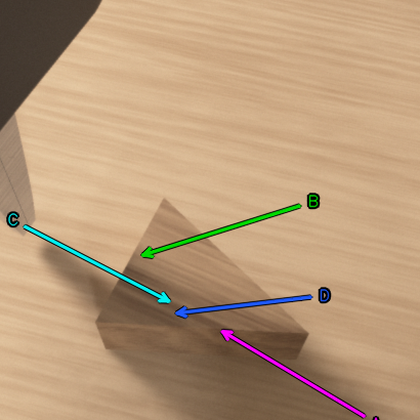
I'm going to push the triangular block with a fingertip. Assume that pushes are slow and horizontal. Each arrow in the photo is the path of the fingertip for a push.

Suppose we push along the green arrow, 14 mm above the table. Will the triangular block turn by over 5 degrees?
Yes
